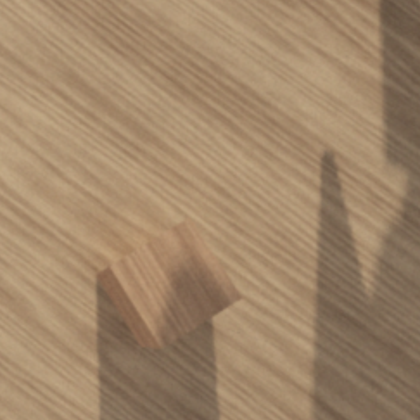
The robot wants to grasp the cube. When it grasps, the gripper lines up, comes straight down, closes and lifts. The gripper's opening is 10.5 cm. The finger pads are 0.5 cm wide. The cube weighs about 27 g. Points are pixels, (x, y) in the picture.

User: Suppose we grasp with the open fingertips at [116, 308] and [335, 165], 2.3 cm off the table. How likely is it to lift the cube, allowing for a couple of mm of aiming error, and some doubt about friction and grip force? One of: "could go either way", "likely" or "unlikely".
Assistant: likely
